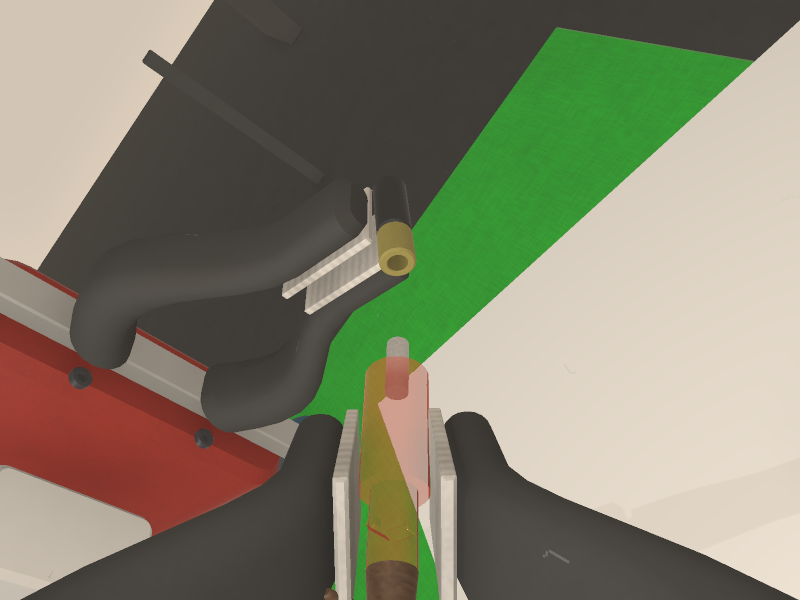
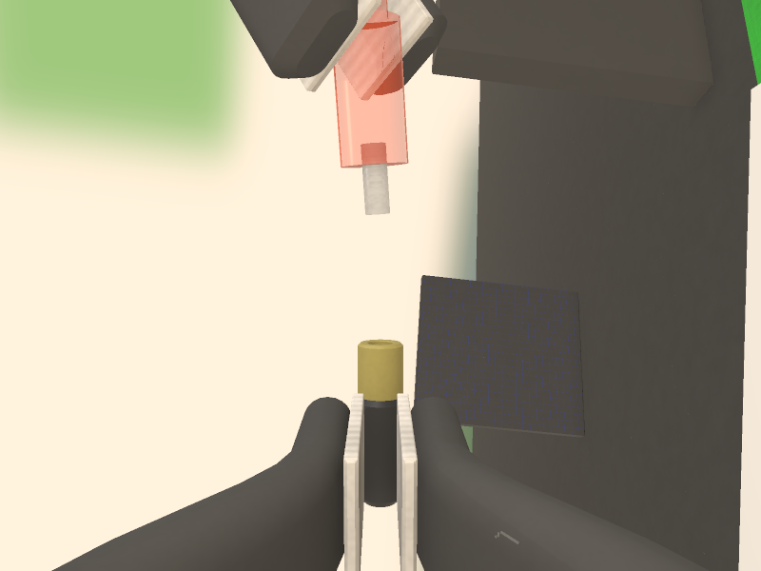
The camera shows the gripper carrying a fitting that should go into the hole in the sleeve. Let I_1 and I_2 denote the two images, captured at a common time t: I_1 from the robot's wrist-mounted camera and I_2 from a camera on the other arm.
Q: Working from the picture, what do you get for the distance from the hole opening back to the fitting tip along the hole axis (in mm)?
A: 18.8 mm

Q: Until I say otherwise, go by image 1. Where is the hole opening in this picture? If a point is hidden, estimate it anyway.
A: (397, 263)

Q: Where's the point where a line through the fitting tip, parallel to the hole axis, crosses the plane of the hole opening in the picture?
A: (390, 266)

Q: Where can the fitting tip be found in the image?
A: (397, 343)

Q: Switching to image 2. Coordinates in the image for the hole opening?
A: (380, 342)

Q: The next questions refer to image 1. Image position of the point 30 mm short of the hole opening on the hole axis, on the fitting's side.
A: (412, 396)

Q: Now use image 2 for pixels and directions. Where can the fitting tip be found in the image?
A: (377, 214)

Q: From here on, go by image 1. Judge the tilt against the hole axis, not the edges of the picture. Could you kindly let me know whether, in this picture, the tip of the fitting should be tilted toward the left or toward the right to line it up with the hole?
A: The tip should be tilted toward the left.

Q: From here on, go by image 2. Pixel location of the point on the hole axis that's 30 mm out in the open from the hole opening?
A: (380, 136)

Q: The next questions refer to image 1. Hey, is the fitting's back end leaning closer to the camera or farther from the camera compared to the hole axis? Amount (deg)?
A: Closer, 0.7 deg

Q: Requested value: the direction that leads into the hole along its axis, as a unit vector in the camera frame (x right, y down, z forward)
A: [-0.08, -0.69, 0.72]

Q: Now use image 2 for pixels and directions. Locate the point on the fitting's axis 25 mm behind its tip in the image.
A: (366, 32)

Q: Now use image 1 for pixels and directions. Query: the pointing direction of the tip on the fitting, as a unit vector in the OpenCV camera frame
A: [0.02, -0.69, 0.72]

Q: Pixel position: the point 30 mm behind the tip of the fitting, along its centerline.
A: (393, 516)

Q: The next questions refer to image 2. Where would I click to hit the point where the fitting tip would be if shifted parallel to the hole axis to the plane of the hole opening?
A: (377, 344)
